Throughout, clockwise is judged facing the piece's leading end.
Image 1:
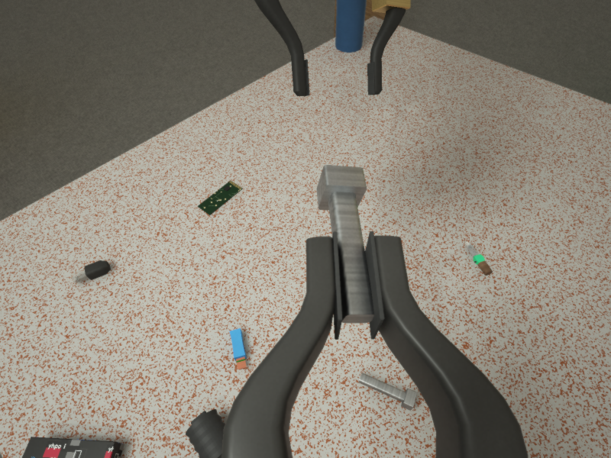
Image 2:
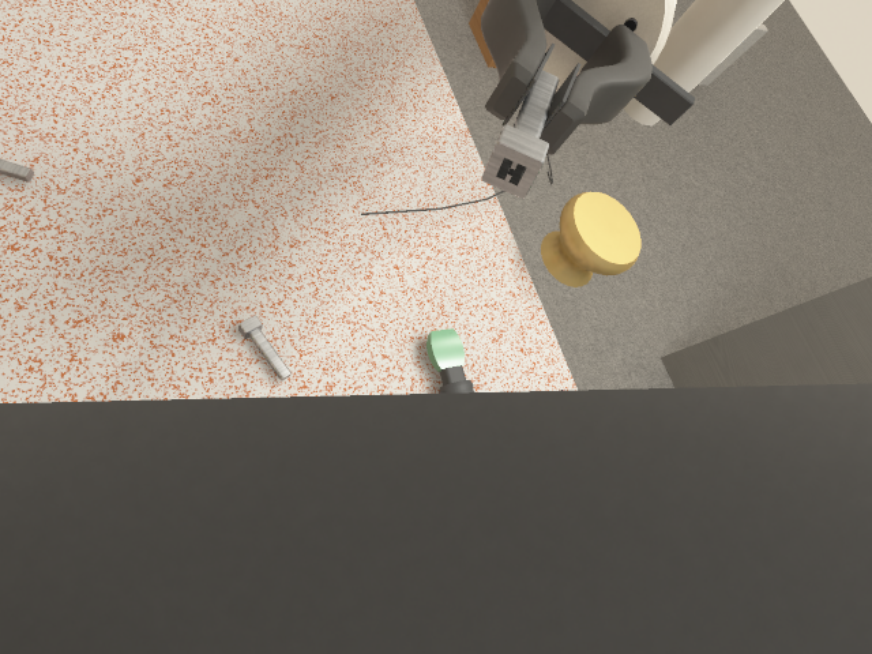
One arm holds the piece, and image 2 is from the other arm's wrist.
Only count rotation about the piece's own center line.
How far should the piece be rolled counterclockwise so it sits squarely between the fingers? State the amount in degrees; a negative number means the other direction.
-11
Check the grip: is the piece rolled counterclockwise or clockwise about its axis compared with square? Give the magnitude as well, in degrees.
11 deg counterclockwise
